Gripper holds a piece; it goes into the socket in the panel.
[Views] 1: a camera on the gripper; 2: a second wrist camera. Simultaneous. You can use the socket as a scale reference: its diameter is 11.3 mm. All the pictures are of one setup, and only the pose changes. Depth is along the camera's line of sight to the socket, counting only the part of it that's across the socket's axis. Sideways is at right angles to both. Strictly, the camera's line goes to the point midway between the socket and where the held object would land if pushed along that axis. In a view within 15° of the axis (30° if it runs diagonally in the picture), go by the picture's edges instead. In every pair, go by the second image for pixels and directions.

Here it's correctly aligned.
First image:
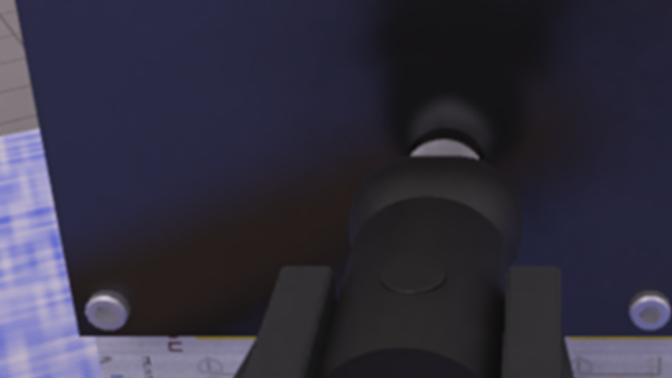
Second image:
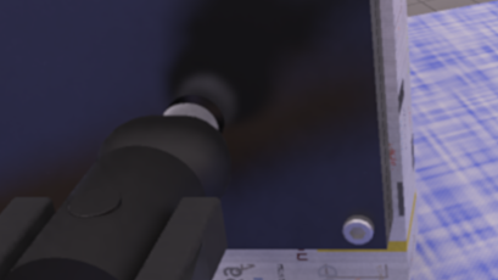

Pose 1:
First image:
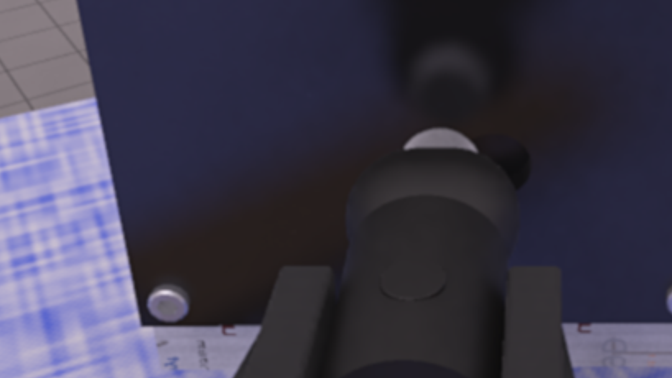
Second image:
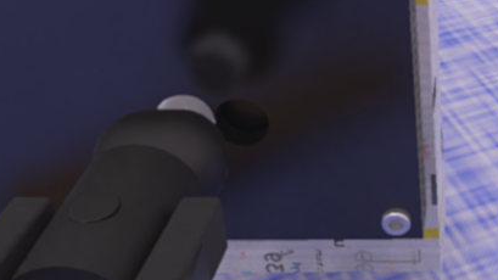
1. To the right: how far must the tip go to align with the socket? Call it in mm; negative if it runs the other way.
10
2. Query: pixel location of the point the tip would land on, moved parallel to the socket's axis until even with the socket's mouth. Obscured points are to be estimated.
(200, 94)

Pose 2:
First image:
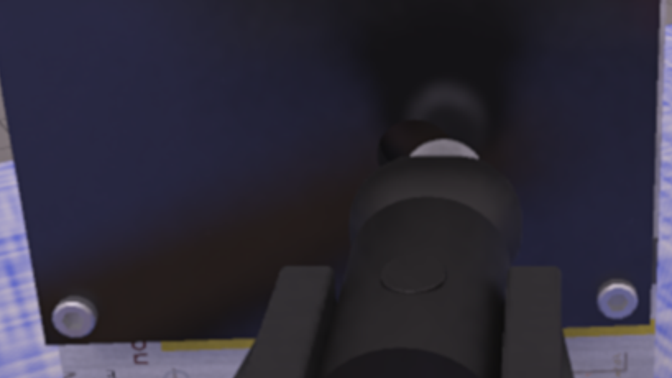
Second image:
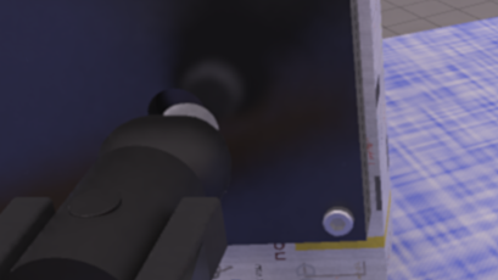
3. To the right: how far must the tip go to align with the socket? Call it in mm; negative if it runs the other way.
-4
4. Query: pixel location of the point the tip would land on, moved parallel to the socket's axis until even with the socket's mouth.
(199, 112)
